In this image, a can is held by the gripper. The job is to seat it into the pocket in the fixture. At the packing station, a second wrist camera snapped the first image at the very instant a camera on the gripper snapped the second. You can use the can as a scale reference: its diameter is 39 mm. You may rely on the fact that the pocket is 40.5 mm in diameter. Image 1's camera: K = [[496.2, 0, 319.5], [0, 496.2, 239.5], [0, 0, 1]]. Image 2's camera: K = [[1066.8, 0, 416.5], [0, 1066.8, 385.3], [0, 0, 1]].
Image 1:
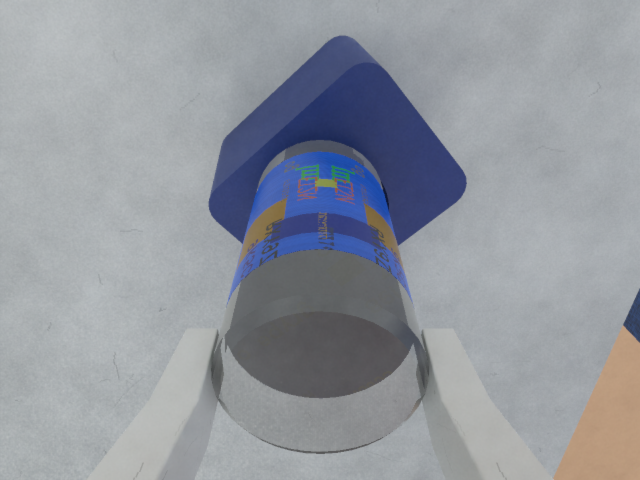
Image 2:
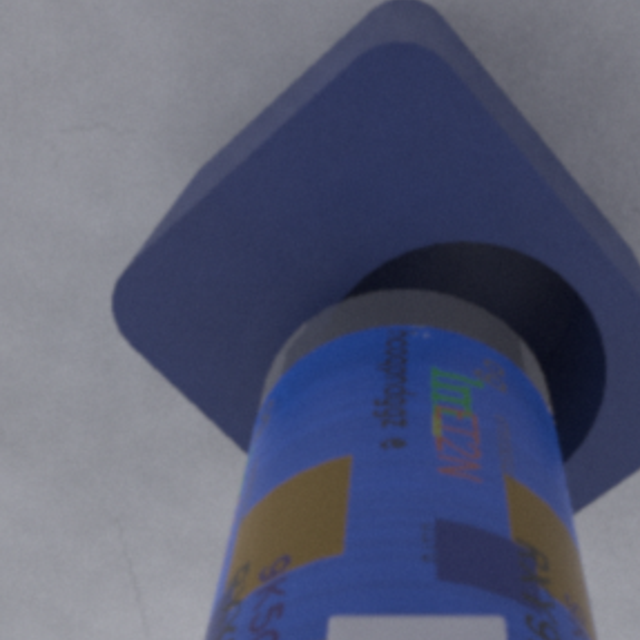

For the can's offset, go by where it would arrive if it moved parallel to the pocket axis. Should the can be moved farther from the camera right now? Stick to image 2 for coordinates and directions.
No
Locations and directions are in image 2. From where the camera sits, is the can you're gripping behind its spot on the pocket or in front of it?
Behind
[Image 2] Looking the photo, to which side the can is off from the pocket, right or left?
Left
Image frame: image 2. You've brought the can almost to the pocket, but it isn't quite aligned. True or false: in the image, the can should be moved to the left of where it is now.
False
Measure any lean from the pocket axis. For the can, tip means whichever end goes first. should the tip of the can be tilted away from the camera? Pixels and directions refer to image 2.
yes
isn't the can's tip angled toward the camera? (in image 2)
yes
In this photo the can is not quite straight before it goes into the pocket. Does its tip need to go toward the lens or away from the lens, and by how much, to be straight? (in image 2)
Away from the lens, 5°
